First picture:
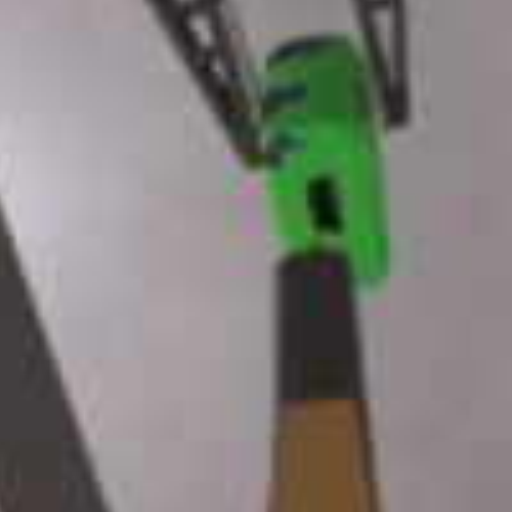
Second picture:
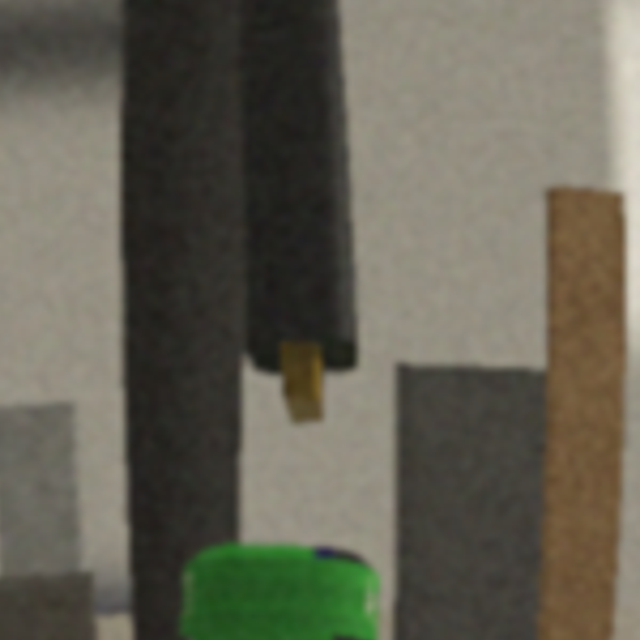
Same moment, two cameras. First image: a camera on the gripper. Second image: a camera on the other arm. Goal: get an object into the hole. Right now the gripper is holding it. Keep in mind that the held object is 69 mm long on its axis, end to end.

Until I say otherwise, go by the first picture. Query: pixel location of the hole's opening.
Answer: (324, 205)
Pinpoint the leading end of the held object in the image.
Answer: (315, 269)
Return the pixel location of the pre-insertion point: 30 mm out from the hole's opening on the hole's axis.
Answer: (326, 305)
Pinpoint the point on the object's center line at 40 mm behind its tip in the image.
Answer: (321, 400)
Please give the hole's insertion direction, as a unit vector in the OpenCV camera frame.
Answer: [0.00, -0.62, 0.79]
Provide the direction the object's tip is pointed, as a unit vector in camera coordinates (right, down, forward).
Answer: [-0.02, -0.51, 0.86]
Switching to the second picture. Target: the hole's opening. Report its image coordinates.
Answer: (284, 577)
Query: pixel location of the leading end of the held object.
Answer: (305, 411)
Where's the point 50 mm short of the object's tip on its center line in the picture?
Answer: (291, 41)
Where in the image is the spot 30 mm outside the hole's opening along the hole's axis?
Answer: (291, 326)
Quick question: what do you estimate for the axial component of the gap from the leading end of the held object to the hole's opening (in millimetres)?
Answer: 19.2 mm
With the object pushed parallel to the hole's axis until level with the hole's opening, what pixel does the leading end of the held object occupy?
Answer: (300, 577)
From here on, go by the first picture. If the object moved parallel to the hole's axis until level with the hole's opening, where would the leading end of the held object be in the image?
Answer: (314, 207)
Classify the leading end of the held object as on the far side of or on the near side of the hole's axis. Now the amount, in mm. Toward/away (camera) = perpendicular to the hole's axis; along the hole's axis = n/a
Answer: Far side, 0.4 mm
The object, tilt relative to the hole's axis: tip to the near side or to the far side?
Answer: Far side
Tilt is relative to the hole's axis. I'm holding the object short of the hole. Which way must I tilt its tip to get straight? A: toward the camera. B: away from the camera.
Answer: A
